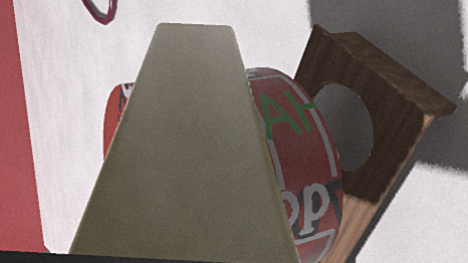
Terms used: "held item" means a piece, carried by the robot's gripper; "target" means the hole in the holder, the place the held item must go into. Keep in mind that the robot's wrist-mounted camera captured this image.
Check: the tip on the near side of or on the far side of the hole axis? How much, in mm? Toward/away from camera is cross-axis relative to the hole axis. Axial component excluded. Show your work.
Tip at [317, 154], hole at [335, 127]
Gap along the axis ≈ 12.1 mm
Pushed straight in, it lands at [346, 148]
Its miss has a component of 5.1 px to the near side
Scale that way ≈ 2.21 px/mm
Offset = 5.1 / 2.21 = 2.3 mm
Answer: 2.3 mm to the near side
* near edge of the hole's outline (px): [368, 119]
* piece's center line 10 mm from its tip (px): [291, 160]
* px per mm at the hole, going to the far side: 2.2
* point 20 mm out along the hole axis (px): [286, 137]
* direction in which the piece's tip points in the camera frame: [0.90, -0.11, 0.41]
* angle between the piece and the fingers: 63°
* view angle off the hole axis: 47°
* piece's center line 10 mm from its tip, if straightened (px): [291, 160]
